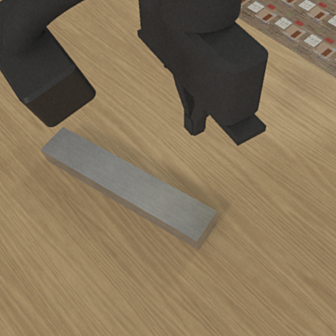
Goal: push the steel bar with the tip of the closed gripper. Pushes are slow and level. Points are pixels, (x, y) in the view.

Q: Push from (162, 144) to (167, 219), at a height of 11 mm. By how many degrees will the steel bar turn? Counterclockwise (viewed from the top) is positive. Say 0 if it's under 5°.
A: -17
